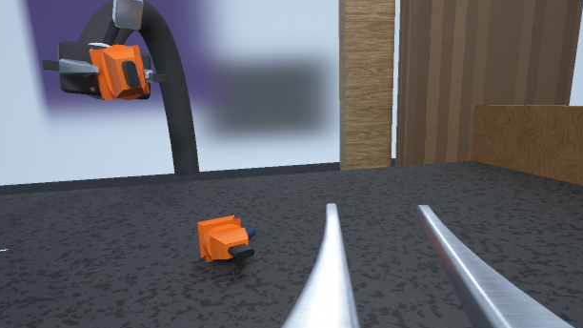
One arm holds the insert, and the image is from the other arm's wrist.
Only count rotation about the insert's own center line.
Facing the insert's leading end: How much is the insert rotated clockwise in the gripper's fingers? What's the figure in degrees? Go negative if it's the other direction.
-14.8

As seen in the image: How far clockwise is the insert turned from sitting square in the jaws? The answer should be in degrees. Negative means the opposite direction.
-14.8
